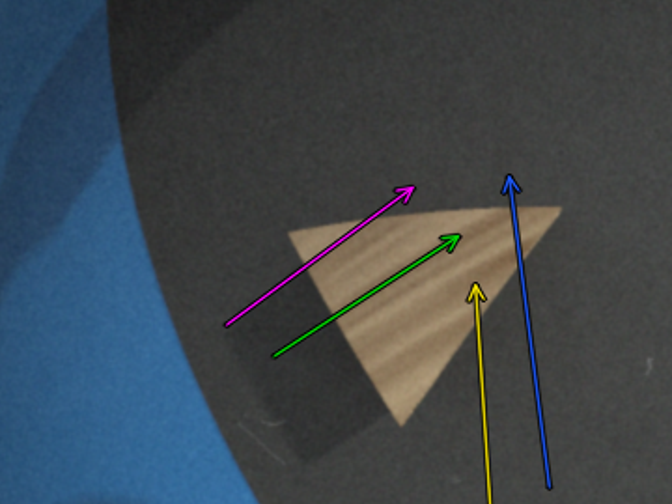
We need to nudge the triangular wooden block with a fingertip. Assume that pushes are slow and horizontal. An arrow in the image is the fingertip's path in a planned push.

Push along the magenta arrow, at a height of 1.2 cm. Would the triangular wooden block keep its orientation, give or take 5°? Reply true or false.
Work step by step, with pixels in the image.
The push goes from (226, 325) to (412, 187).
In the image, it goes mostly right.
The center of mass is at (425, 282).
The push's line passes above the center of mass.
Pushing right, above the center of mass, turns it clockwise.
Answer: false
